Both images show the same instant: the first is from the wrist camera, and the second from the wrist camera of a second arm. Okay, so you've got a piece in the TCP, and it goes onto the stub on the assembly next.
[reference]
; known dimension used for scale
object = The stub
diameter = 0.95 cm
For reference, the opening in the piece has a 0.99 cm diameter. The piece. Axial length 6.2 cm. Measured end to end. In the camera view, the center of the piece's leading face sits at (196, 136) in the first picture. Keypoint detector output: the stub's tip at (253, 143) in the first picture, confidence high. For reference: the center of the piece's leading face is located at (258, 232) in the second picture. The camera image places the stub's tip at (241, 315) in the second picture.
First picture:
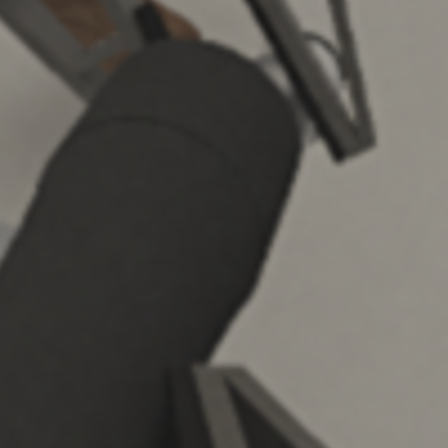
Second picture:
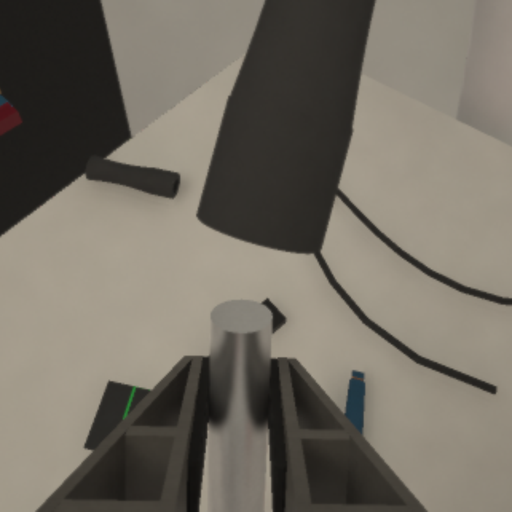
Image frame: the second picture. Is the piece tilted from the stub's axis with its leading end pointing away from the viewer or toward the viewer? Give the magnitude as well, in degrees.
toward, 12 deg

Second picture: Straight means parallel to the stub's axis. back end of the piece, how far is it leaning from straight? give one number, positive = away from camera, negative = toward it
+12°

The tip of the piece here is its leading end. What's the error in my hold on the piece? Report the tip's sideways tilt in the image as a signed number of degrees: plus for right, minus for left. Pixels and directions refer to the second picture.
-13°

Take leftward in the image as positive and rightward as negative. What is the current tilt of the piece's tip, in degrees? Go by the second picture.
13°

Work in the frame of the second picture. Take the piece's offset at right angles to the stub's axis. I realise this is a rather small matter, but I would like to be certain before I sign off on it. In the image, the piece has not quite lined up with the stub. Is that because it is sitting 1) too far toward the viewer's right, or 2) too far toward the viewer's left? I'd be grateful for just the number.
1

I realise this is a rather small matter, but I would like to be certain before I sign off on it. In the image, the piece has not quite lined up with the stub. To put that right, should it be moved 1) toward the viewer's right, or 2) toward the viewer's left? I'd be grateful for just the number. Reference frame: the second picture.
2

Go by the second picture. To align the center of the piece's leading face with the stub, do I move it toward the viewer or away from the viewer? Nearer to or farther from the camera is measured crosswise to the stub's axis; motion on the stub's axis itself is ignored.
away

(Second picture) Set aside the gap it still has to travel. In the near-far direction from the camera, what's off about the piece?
It's too near the camera.

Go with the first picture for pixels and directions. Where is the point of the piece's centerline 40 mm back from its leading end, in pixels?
(55, 401)

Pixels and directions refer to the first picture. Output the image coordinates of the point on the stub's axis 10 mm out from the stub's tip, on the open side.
(243, 157)

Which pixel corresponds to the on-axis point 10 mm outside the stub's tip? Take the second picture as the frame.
(243, 254)

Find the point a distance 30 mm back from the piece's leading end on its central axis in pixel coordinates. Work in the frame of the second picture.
(313, 28)

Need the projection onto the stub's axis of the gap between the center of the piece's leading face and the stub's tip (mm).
15 mm

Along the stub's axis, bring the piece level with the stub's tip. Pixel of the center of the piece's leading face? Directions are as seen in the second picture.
(254, 329)

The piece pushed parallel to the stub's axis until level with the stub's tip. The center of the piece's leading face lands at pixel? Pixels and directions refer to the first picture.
(215, 117)

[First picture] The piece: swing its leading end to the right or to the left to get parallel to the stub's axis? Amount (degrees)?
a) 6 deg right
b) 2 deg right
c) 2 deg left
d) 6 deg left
d

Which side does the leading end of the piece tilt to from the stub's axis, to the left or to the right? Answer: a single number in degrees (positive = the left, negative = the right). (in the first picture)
-6

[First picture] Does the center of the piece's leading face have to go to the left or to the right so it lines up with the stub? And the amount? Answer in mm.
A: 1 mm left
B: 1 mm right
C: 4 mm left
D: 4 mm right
D

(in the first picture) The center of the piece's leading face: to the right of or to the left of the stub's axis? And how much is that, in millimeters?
left, 4 mm
